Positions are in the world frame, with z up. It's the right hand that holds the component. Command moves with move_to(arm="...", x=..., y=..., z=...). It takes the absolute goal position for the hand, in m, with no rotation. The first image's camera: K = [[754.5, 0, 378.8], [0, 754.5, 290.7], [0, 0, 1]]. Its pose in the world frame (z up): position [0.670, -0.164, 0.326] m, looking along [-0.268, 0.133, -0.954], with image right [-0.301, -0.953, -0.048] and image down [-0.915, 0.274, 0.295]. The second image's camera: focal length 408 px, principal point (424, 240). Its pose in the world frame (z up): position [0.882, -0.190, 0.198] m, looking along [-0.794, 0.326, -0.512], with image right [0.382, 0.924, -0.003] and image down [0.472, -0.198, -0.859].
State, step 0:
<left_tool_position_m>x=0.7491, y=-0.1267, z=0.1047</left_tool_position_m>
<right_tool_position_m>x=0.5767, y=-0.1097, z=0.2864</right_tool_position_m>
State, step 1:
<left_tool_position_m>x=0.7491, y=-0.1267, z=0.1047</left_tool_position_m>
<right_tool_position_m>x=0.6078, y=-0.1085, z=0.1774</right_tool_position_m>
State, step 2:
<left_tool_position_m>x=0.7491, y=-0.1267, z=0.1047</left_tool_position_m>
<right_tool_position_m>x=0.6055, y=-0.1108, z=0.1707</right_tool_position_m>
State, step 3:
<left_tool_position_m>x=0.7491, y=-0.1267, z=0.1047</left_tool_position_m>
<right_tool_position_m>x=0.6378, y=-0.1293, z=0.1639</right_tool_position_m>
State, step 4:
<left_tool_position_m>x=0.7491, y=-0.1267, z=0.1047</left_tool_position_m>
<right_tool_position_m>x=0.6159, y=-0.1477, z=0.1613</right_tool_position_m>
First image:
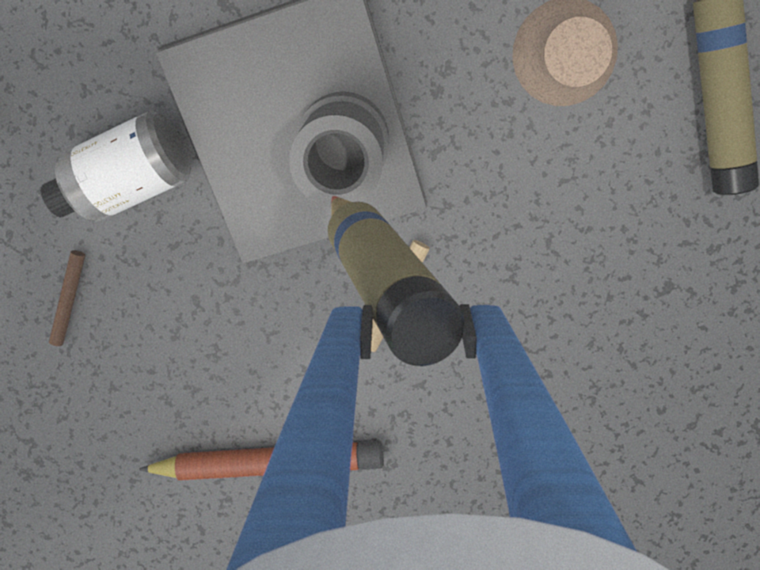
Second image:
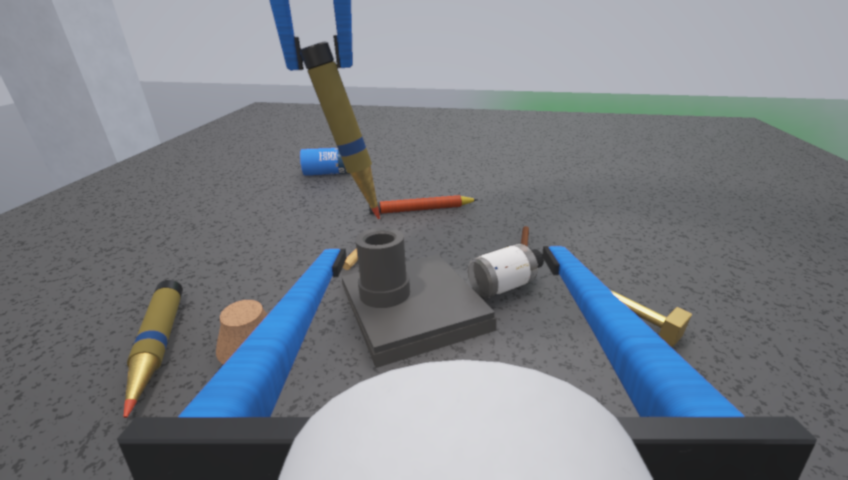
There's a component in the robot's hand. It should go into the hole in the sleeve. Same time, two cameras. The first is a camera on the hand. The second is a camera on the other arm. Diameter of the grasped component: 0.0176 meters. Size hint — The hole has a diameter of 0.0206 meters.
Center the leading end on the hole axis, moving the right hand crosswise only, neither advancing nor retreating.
move_to(arm="right", x=0.6256, y=-0.1510, z=0.1623)

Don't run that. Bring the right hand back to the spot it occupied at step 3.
move_to(arm="right", x=0.6378, y=-0.1293, z=0.1639)

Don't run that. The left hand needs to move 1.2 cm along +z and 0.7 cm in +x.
move_to(arm="left", x=0.7561, y=-0.1267, z=0.1167)
